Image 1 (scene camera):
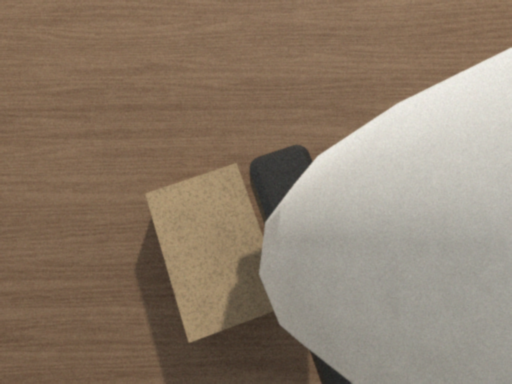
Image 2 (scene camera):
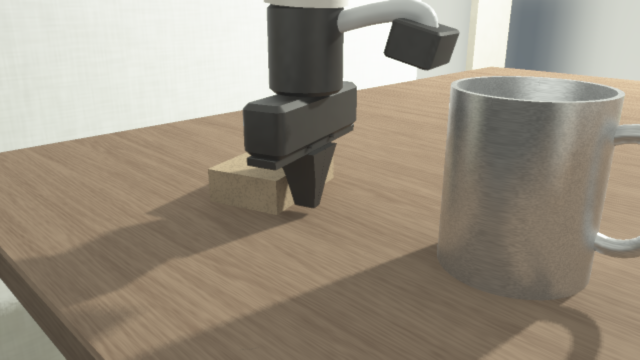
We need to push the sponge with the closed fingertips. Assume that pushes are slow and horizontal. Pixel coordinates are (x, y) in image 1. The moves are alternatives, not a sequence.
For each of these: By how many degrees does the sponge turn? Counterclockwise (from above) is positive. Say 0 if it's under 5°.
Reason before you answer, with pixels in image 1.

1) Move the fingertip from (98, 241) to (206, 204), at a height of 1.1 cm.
Center of mass: (216, 249)
Looking along the push, its line passes 3.2 cm left of the center of mass.
Pushing on the left turns it clockwise.
Answer: -34

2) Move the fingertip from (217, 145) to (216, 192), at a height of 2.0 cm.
Center of mass: (216, 249)
The line of the push goes through the center of mass.
That leaves almost no lever to turn it.
Answer: 0

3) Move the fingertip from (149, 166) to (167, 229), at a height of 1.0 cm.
Center of mass: (216, 249)
Looking along the push, its line passes 2.7 cm right of the center of mass.
Pushing on the right turns it counterclockwise.
Answer: 11

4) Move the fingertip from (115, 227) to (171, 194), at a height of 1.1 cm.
Center of mass: (216, 249)
Looking along the push, its line passes 4.9 cm left of the center of mass.
Pushing on the left turns it clockwise.
Answer: -19

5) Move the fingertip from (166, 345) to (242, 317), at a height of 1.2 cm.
Center of mass: (216, 249)
Looking along the push, its line passes 4.6 cm right of the center of mass.
Pushing on the right turns it counterclockwise.
Answer: 32

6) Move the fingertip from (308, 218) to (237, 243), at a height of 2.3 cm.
Center of mass: (216, 249)
Looking along the push, its line passes 0.2 cm left of the center of mass.
That leaves almost no lever to turn it.
Answer: 0

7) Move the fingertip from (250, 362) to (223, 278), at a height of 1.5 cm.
Center of mass: (216, 249)
Looking along the push, its line passes 0.1 cm left of the center of mass.
That leaves almost no lever to turn it.
Answer: 0

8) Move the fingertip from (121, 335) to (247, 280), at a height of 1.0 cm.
Center of mass: (216, 249)
Looking along the push, its line passes 2.7 cm right of the center of mass.
Pushing on the right turns it counterclockwise.
Answer: 41
